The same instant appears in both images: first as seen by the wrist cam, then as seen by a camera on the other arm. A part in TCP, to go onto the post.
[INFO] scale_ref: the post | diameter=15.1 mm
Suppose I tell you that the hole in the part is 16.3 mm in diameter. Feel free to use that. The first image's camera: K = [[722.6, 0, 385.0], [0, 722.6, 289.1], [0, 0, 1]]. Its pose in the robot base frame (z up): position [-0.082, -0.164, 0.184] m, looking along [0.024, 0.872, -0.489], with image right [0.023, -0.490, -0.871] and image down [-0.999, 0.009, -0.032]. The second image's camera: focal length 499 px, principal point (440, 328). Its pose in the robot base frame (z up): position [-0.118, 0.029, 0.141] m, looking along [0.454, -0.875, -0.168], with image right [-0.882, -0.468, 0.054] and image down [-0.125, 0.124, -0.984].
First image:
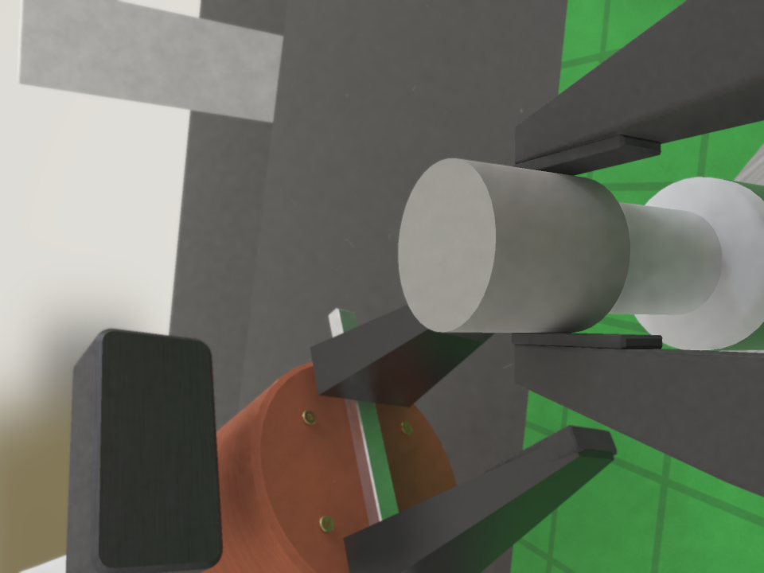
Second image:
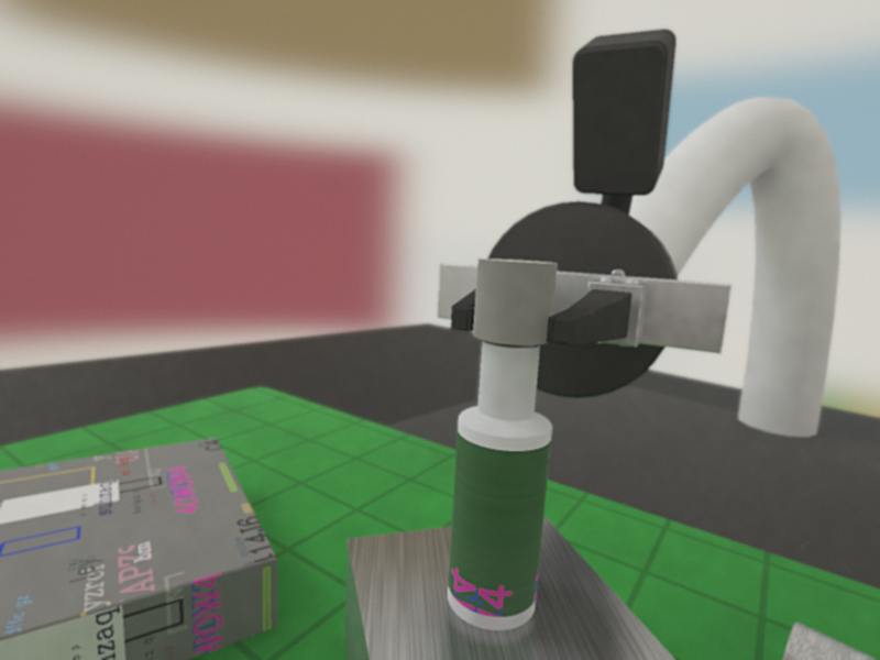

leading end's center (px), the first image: (571, 255)
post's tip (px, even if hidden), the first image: (576, 255)
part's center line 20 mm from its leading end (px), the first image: (443, 245)
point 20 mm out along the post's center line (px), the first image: (450, 246)
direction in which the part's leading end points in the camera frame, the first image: [0.87, 0.03, 0.49]
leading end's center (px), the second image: (511, 338)
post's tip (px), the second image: (511, 341)
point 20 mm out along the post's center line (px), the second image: (517, 265)
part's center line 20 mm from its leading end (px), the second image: (517, 261)
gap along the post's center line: 1 mm
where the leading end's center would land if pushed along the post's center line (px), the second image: (511, 341)
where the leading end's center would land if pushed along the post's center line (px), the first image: (576, 255)
